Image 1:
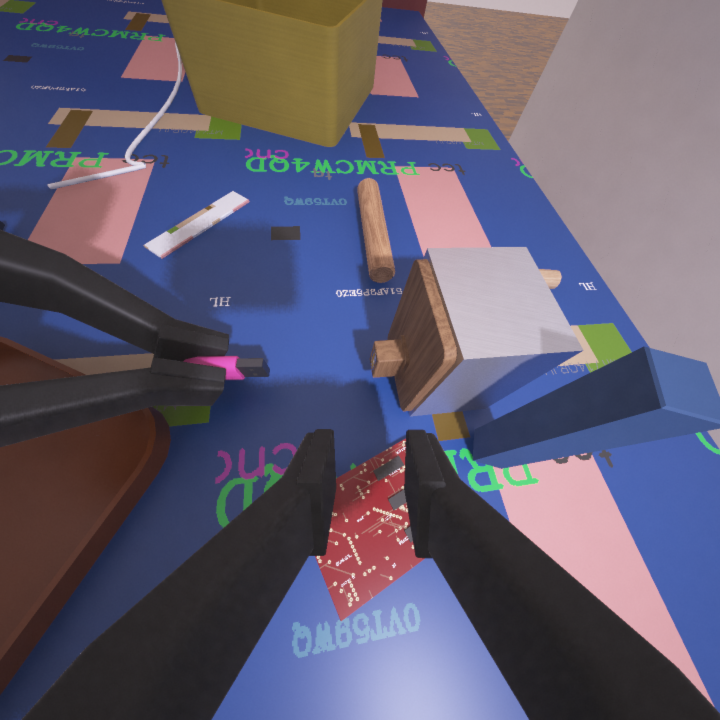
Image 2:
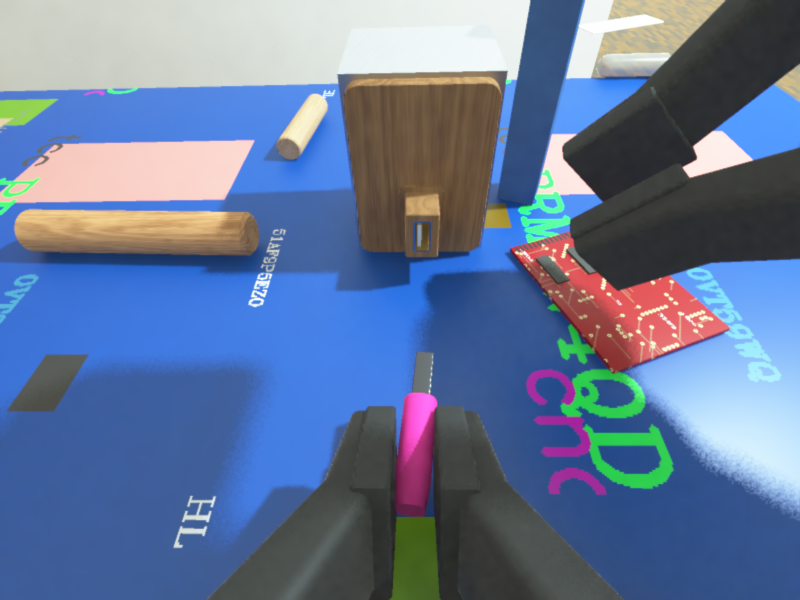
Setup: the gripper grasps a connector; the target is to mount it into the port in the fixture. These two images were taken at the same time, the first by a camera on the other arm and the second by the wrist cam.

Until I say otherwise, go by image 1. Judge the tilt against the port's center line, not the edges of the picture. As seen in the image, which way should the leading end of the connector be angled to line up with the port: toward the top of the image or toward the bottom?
top
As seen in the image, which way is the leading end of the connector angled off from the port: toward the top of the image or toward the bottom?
bottom
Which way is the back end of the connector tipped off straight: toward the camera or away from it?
The back end is tipped away from the camera.
